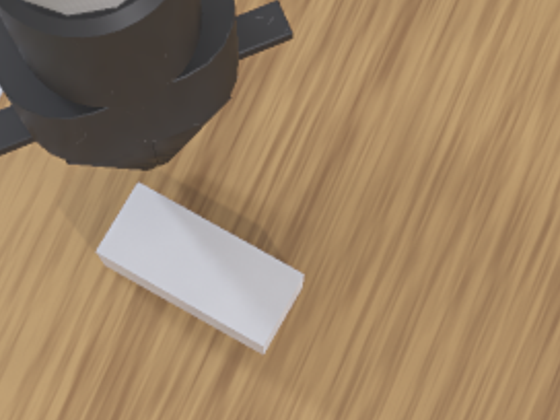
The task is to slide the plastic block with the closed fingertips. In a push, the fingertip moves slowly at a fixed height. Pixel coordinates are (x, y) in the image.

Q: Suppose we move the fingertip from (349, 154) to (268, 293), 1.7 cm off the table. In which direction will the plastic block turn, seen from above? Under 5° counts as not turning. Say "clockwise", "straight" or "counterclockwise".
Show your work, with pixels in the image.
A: In the image, it goes mostly down.
The center of mass is at (201, 269).
The push's line passes right of the center of mass.
Pushing down, right of the center of mass, turns it clockwise.
Answer: clockwise
